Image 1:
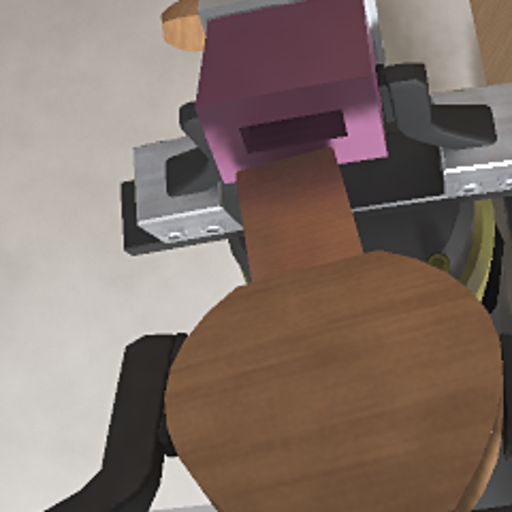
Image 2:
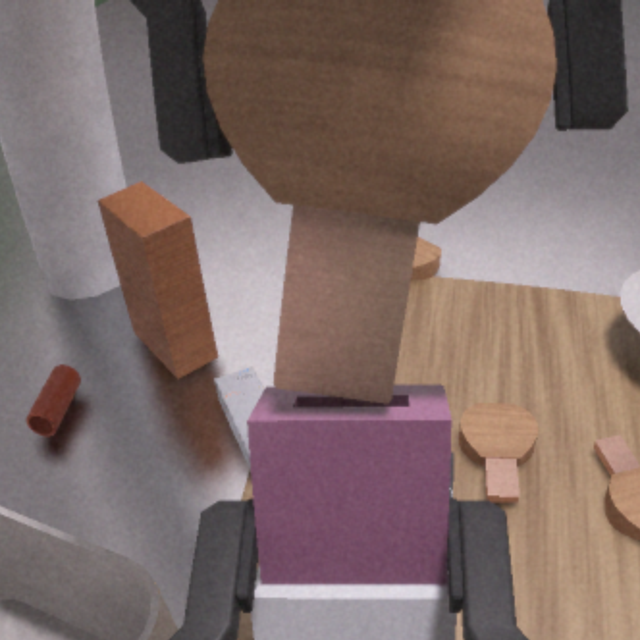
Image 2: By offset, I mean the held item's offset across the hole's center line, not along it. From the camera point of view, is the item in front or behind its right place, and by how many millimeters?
In front, 4.2 mm
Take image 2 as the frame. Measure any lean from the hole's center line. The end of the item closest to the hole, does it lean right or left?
It leans left.
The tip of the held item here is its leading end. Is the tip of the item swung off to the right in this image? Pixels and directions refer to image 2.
No.
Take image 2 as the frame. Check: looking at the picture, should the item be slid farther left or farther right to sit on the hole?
Farther right
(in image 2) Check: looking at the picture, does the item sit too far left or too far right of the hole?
Too far left
